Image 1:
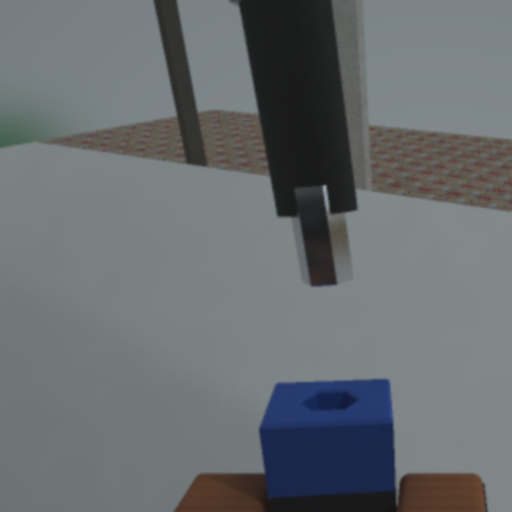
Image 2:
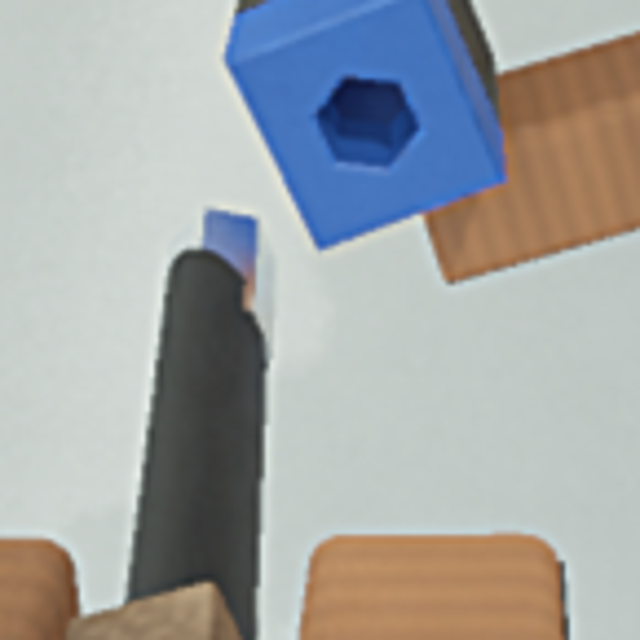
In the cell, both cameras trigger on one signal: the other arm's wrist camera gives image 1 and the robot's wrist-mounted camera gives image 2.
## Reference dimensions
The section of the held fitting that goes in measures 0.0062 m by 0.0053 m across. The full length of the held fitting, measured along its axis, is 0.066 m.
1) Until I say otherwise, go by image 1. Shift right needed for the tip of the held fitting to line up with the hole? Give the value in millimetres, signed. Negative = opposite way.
-0.9
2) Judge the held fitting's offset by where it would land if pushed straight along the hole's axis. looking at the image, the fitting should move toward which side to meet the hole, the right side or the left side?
the left side
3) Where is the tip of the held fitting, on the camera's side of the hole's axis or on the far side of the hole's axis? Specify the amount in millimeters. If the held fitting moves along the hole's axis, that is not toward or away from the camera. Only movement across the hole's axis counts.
Far side, 8.5 mm
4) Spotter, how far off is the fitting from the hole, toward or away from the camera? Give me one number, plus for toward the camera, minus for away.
-8.5 mm
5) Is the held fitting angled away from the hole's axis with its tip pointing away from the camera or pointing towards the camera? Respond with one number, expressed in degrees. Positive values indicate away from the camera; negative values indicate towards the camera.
1
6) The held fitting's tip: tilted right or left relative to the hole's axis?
Right
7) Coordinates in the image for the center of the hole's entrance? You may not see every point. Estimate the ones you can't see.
(329, 399)
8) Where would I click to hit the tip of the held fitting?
(328, 281)
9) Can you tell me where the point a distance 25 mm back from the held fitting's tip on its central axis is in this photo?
(289, 32)
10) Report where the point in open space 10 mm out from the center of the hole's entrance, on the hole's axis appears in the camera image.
(322, 312)
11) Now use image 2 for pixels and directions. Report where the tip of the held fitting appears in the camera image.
(223, 249)
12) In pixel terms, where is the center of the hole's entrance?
(367, 124)
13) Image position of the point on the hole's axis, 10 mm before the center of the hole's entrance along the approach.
(363, 189)
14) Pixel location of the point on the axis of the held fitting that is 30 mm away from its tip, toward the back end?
(196, 573)
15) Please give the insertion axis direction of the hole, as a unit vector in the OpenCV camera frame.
[-0.05, -0.52, 0.85]
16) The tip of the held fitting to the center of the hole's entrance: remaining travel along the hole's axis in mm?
11.6 mm
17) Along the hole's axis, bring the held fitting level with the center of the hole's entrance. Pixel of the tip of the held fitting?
(239, 170)
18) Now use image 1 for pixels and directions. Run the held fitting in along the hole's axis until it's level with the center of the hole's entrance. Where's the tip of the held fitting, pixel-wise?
(335, 373)
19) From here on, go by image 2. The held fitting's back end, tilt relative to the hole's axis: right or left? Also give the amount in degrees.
Right, 3°
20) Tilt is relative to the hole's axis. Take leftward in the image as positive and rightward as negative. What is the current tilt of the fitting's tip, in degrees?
3°
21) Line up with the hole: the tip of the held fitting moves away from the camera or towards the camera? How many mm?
Towards, 4.3 mm
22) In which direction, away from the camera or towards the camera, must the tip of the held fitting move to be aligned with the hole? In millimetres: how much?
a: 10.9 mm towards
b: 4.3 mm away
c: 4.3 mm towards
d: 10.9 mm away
c
